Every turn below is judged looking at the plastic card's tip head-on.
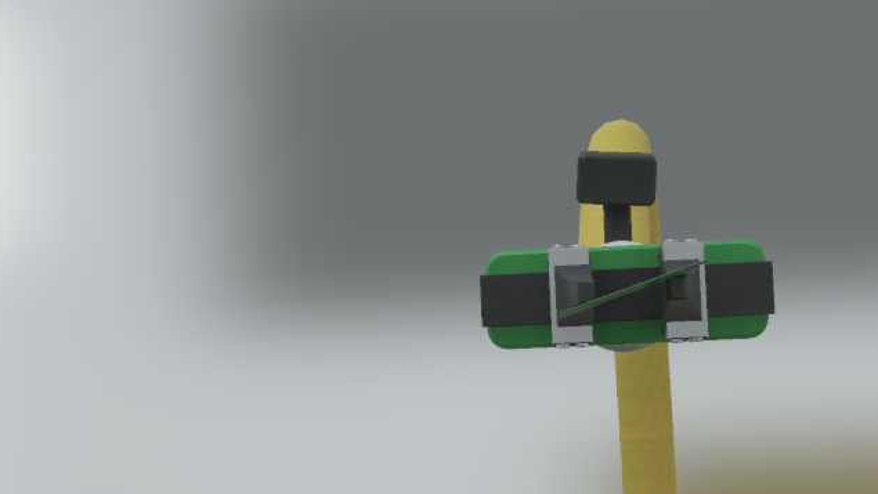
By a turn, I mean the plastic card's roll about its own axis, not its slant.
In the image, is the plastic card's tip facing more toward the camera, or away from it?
Toward
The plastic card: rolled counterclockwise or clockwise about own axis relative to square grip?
Counterclockwise
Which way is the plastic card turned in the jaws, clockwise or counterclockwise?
Counterclockwise
